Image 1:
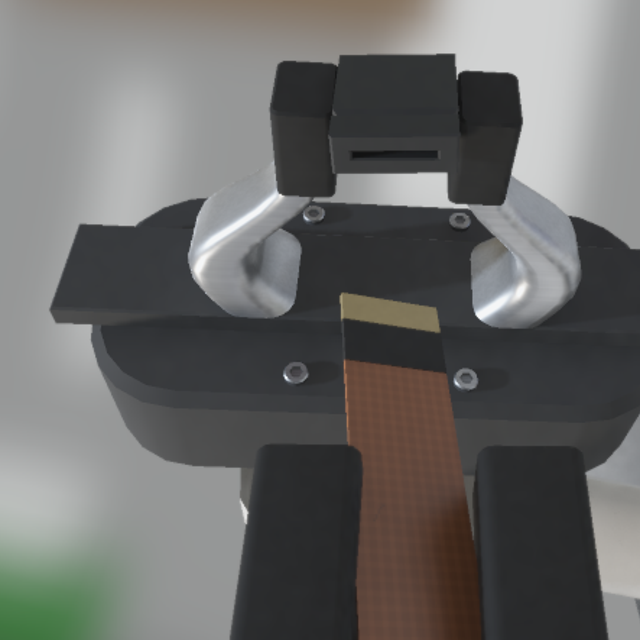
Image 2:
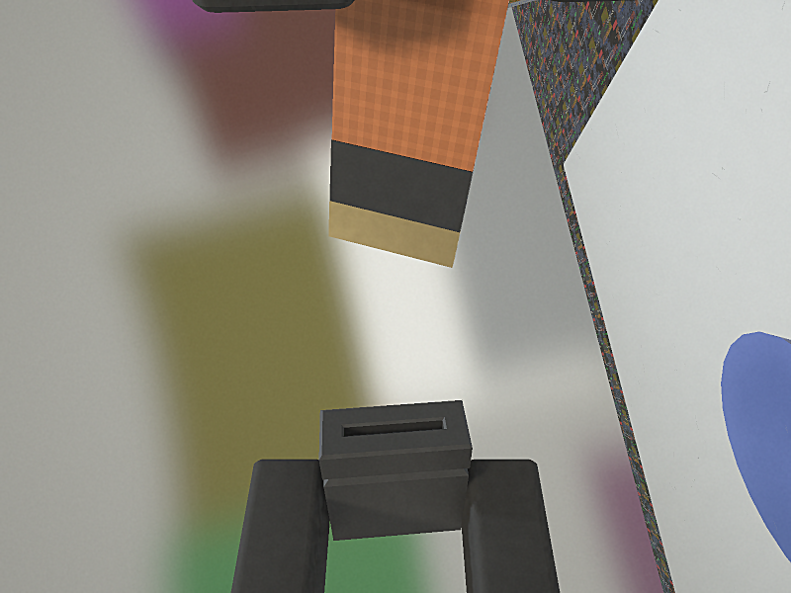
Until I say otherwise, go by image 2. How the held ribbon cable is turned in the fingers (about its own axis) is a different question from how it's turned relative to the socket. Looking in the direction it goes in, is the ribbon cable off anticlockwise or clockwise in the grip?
clockwise
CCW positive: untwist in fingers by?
+20°
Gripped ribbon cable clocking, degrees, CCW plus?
-20°
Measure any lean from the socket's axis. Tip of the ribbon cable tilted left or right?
Left
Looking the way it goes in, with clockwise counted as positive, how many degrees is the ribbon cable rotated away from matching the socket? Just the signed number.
+21
